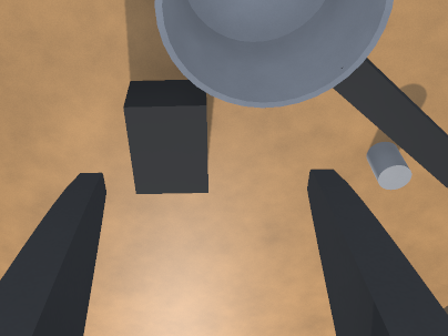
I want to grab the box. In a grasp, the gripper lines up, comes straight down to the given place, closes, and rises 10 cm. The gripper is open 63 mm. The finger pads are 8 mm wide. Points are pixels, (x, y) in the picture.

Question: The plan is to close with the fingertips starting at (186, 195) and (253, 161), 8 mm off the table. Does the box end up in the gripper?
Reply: No
